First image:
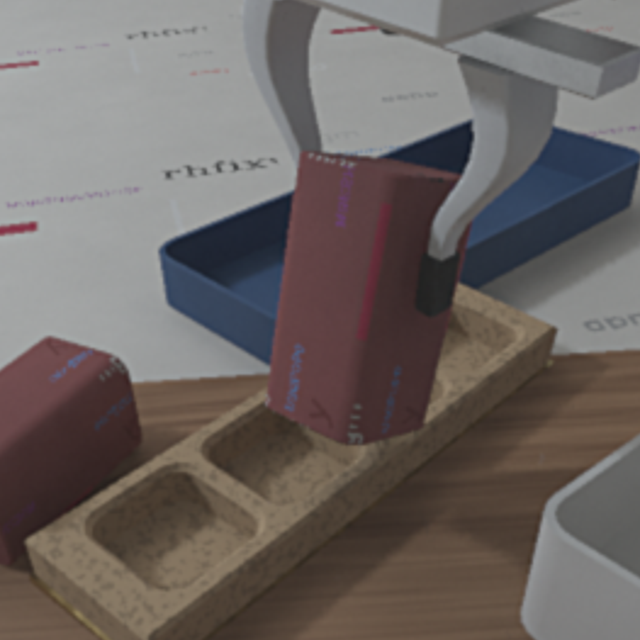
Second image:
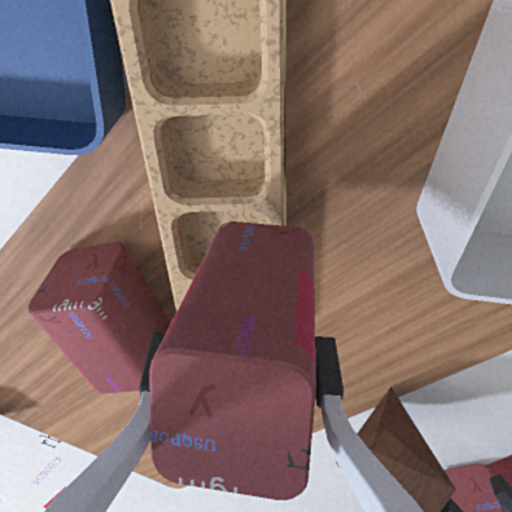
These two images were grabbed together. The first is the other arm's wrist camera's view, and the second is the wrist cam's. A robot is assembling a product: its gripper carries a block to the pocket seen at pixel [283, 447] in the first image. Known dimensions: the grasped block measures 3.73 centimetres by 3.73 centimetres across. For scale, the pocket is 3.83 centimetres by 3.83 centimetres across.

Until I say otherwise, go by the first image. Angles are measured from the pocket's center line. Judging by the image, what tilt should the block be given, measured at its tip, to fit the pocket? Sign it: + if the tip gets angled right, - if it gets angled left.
7°
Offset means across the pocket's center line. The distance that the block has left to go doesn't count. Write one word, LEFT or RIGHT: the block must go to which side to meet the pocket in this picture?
LEFT
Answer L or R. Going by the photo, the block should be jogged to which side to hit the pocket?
L
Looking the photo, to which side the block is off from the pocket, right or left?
Right
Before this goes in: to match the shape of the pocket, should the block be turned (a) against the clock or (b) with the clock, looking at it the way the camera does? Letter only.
a
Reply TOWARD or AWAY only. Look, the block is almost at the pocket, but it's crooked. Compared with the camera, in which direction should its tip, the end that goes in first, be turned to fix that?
AWAY
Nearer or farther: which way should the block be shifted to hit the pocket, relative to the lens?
Farther
